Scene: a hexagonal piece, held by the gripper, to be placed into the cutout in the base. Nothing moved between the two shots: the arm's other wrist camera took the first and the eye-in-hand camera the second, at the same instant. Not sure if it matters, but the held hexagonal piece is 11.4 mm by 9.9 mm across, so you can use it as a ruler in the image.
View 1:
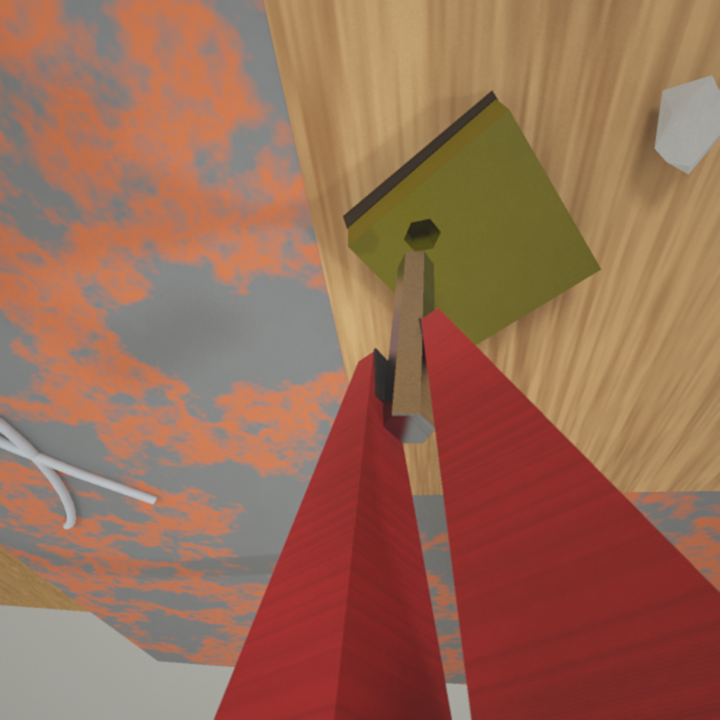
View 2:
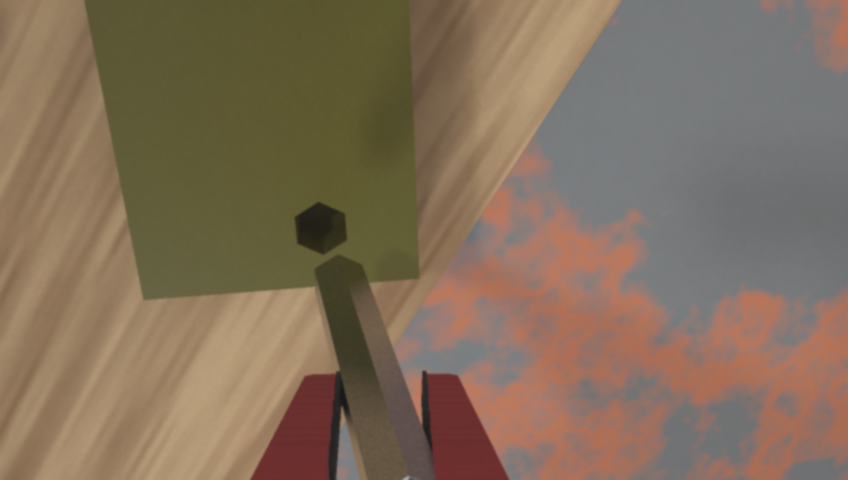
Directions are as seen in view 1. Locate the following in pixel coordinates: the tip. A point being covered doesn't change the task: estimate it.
(415, 265)
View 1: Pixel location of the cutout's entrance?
(422, 235)
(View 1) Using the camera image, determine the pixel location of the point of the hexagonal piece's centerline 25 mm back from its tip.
(413, 313)
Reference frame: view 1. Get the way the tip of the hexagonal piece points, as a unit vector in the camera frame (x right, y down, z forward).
[0.12, -0.69, 0.71]
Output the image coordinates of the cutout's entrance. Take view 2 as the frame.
(321, 228)
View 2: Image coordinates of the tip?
(338, 278)
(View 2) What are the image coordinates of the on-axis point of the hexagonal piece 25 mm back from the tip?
(358, 344)
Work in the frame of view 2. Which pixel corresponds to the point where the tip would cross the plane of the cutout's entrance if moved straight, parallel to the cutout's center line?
(337, 239)
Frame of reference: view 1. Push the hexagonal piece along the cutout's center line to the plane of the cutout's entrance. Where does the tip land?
(409, 236)
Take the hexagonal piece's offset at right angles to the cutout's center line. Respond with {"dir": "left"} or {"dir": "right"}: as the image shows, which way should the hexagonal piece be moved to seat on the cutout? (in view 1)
{"dir": "right"}
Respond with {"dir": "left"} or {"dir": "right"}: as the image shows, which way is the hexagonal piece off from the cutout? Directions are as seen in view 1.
{"dir": "left"}
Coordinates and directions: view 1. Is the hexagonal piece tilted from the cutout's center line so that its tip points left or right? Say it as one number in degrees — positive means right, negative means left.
8.3
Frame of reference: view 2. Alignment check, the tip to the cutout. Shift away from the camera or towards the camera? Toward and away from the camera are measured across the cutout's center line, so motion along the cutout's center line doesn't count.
Towards
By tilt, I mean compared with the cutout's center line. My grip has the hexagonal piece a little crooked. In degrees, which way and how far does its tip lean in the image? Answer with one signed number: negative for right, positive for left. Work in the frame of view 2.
7.7°
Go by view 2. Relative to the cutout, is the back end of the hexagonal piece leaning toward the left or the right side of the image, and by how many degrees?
Toward the right side, 7.7 degrees
